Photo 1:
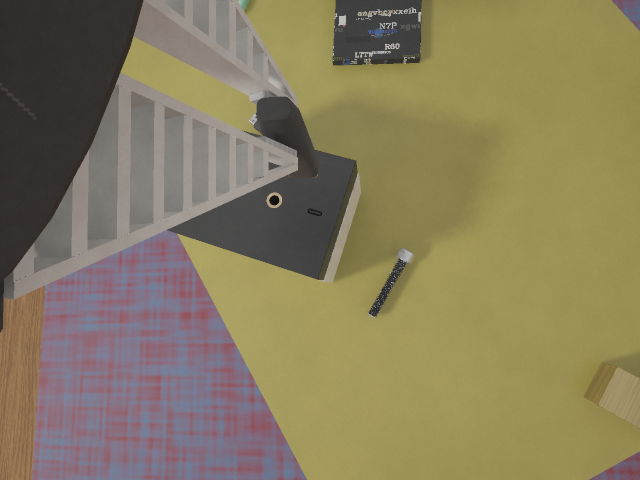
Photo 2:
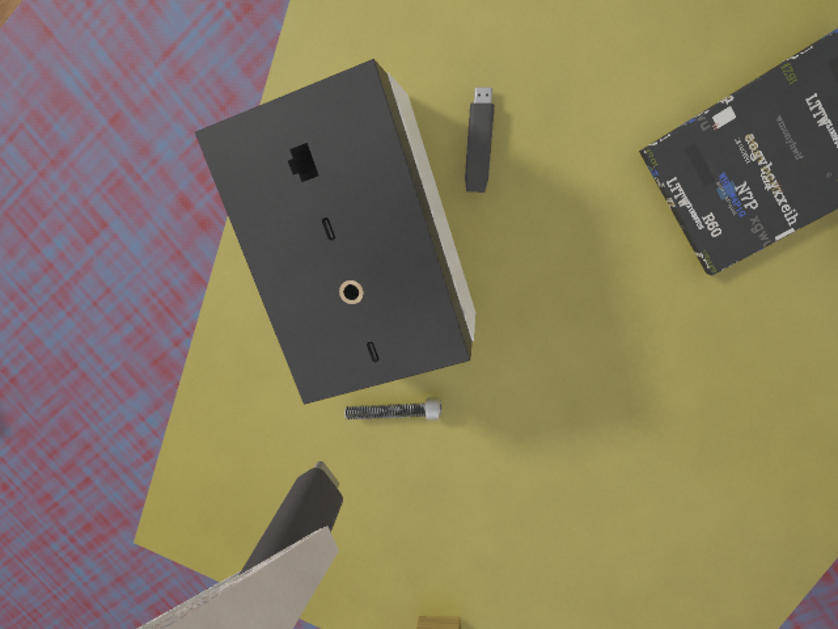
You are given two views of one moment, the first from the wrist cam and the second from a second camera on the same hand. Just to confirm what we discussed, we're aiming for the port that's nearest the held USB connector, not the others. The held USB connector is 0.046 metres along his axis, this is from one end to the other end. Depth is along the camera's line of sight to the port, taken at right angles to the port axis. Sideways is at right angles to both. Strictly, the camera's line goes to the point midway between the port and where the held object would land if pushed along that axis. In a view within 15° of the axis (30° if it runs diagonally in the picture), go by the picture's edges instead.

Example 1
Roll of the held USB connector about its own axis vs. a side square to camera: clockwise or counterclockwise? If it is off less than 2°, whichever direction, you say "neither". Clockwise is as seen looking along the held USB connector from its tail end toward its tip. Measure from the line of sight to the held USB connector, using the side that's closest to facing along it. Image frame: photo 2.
Clockwise
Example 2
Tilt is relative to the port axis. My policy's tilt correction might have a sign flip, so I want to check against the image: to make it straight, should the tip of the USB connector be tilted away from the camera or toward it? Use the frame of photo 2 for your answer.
The tip should be tilted toward the camera.
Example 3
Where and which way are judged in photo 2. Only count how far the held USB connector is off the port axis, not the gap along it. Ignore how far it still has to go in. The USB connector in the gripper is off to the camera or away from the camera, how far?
Away from the camera, 3.7 mm.
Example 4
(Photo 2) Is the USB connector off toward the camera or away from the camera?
away from the camera
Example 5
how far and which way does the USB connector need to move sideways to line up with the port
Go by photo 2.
7.1 mm left
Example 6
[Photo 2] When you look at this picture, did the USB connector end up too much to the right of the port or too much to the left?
right
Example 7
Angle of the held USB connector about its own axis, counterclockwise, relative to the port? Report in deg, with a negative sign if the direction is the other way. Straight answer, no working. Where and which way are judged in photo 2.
17
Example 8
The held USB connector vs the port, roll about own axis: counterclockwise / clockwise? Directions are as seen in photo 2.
Counterclockwise
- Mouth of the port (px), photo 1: (314, 212)
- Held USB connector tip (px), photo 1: (306, 174)
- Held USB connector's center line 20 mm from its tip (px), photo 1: (295, 152)
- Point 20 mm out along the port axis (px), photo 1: (308, 204)
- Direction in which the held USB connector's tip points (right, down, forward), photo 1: [0.16, 0.20, 0.97]
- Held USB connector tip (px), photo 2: (327, 474)
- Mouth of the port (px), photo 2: (372, 352)
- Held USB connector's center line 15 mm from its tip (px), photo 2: (309, 510)
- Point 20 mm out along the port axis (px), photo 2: (360, 371)
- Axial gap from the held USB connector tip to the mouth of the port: 71.4 mm
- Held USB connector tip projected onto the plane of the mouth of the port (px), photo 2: (384, 369)
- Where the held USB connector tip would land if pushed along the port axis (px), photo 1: (328, 212)
